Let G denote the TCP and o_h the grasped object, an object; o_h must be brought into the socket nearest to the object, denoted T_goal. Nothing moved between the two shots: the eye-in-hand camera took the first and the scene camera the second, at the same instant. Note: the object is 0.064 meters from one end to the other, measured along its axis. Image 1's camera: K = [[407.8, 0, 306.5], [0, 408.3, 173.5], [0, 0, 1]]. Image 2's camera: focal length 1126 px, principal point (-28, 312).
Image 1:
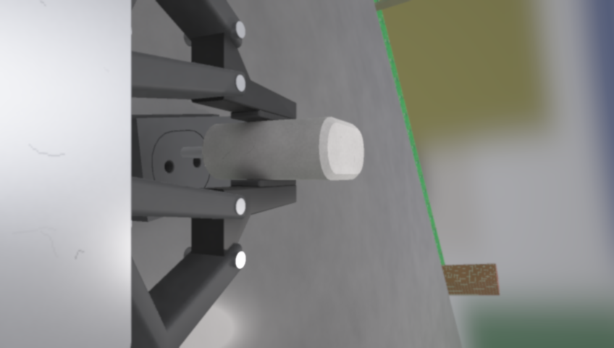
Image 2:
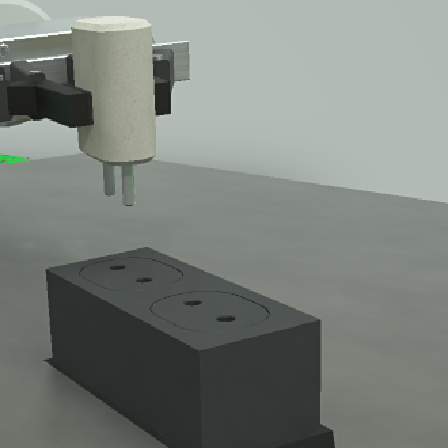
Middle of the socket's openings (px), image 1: (183, 164)
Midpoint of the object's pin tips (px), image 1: (199, 153)
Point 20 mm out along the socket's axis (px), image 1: (218, 163)
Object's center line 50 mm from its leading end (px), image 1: (310, 151)
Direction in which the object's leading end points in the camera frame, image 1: [-0.91, 0.00, 0.43]
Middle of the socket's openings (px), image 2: (130, 273)
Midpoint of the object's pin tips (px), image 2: (119, 199)
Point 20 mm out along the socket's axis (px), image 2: (127, 219)
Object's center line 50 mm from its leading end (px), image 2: (111, 61)
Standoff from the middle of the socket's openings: 23 mm
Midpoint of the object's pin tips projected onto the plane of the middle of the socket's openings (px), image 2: (122, 260)
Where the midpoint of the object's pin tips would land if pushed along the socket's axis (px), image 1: (157, 154)
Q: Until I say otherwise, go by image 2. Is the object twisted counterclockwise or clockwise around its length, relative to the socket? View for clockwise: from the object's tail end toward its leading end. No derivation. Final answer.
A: Clockwise
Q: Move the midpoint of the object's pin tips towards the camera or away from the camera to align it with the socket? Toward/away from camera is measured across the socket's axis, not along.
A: Towards
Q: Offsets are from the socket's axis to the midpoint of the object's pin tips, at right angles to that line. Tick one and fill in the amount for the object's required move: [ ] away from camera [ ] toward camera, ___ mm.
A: Toward camera, 17 mm
